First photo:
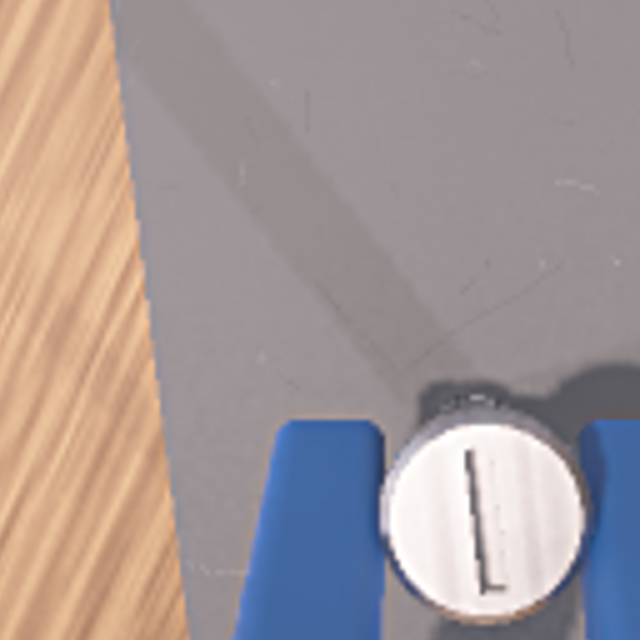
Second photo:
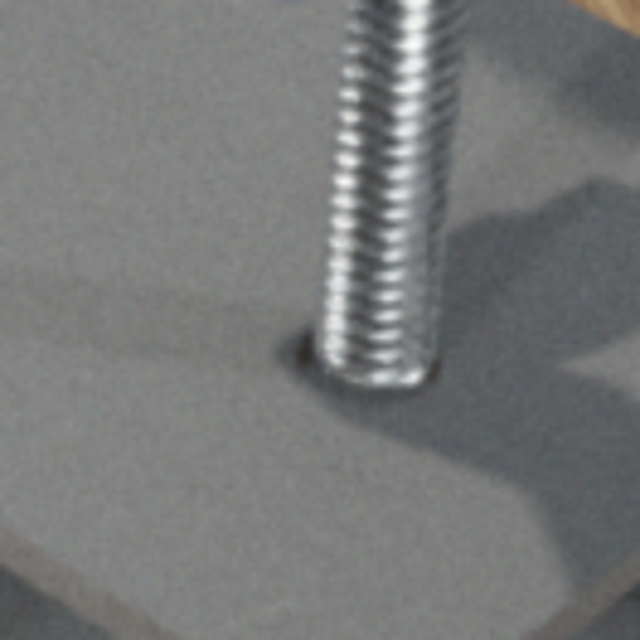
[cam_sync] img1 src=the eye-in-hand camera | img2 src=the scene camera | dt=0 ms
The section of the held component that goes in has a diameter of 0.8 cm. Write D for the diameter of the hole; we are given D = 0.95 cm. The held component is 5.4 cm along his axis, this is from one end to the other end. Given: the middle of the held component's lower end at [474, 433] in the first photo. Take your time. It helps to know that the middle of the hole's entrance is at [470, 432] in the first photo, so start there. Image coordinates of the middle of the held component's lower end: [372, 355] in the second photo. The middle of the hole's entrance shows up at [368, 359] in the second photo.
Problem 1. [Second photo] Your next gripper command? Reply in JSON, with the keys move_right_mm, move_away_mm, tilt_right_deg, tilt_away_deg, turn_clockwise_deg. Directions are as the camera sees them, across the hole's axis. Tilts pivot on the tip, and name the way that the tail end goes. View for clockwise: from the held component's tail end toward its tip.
{"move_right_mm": -0.3, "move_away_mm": -0.3, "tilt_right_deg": 0, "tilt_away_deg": 0, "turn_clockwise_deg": 0}
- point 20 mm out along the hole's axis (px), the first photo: [474, 459]
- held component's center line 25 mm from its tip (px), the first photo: [479, 466]
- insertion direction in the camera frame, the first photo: [0.00, -0.09, 1.00]
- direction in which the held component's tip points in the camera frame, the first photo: [0.01, -0.09, 1.00]
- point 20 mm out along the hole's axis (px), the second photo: [394, 107]
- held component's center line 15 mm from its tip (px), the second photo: [391, 168]
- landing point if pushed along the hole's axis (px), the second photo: [372, 357]
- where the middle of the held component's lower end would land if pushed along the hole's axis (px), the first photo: [474, 433]
